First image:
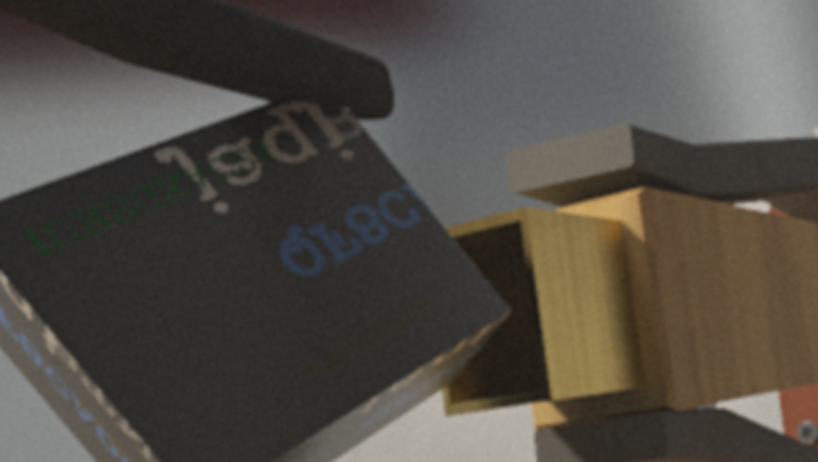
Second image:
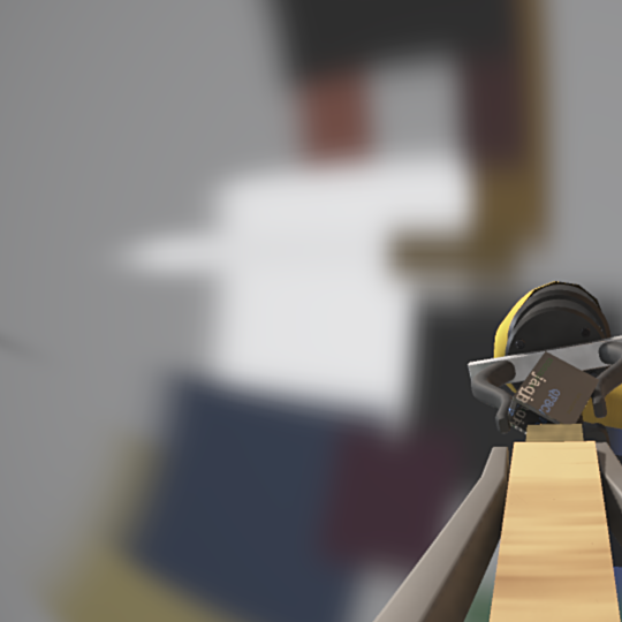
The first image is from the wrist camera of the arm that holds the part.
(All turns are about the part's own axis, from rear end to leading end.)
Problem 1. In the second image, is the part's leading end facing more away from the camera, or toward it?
toward
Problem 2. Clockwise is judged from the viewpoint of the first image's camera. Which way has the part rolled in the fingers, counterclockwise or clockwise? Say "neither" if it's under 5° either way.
counterclockwise
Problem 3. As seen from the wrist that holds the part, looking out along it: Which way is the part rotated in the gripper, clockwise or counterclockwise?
counterclockwise
